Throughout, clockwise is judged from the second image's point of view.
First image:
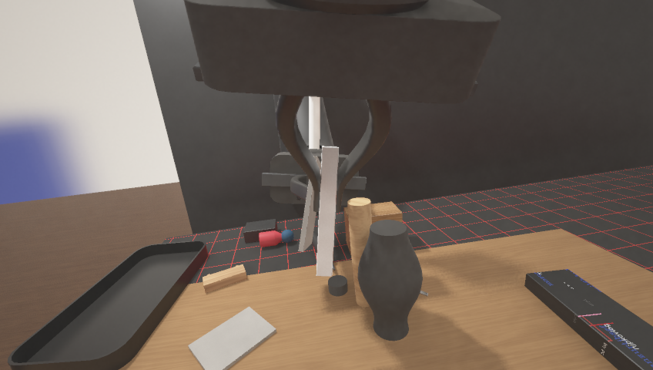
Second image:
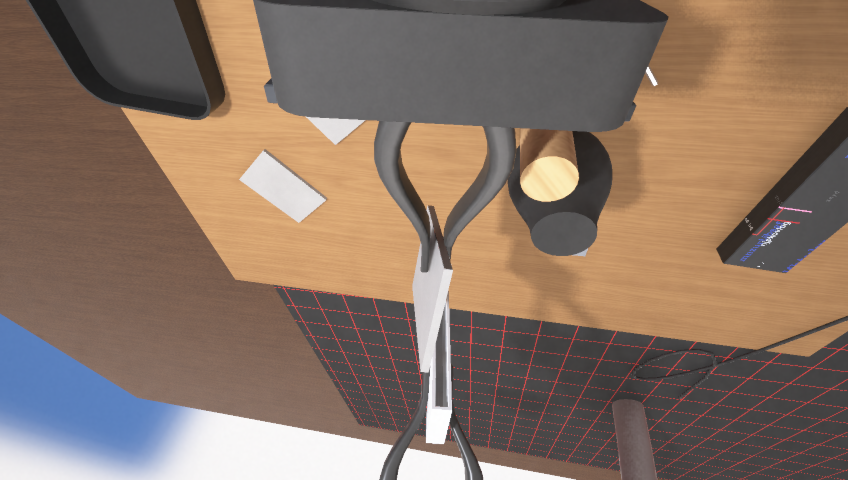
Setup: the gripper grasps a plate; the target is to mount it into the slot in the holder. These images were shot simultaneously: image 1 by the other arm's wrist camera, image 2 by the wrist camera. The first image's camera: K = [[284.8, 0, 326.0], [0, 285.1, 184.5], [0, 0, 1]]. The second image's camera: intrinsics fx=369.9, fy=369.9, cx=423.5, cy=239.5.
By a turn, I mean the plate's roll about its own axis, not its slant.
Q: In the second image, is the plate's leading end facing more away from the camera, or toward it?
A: away
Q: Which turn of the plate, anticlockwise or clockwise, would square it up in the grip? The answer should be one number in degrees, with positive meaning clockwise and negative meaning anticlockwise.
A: +6
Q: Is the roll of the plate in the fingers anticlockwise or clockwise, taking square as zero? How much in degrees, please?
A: anticlockwise, 6°
